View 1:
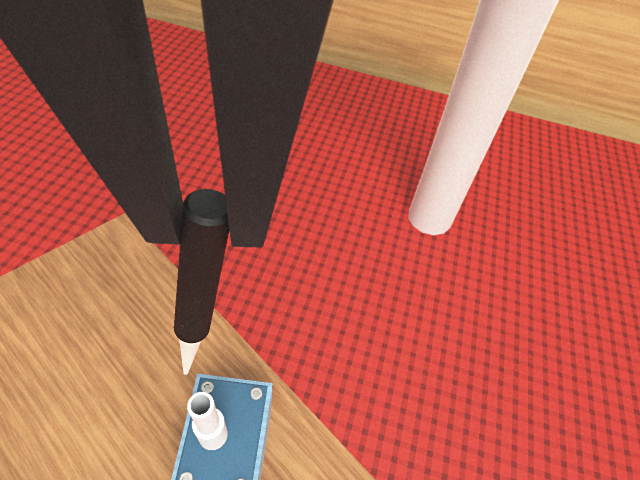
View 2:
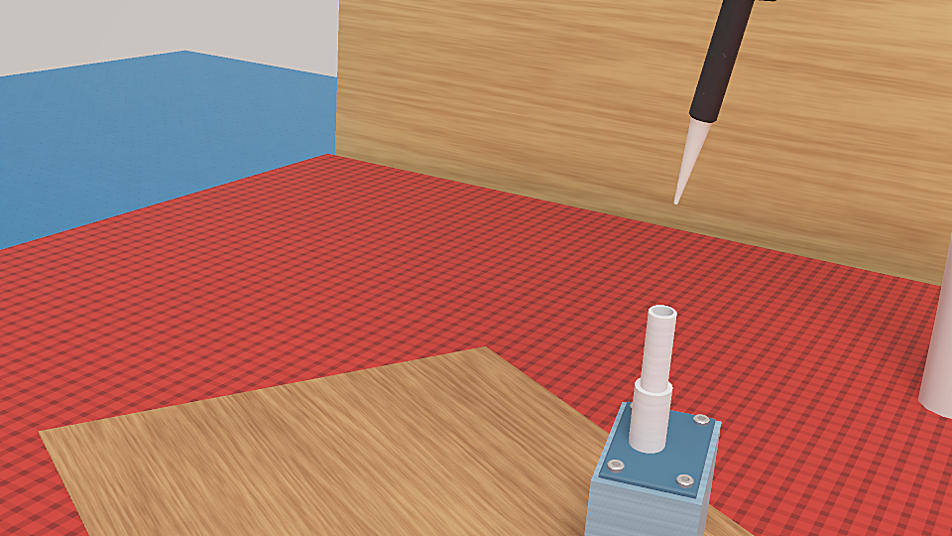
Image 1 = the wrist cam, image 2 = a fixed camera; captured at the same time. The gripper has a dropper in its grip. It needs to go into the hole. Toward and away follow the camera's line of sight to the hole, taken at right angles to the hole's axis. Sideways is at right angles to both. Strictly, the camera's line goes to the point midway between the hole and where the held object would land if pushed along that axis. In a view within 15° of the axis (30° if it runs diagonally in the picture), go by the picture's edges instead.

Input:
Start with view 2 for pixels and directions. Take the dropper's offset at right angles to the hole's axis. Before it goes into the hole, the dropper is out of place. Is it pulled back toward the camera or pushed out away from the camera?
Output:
Pulled back
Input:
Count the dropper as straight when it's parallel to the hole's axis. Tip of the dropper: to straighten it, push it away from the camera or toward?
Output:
Away
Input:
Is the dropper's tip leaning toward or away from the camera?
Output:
It's leaning toward the camera.
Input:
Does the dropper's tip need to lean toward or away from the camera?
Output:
It needs to lean away from the camera.
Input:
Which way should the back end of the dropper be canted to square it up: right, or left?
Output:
It should be canted left.
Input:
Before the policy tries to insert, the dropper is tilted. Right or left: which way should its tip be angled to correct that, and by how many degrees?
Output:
Right, 9.9 degrees
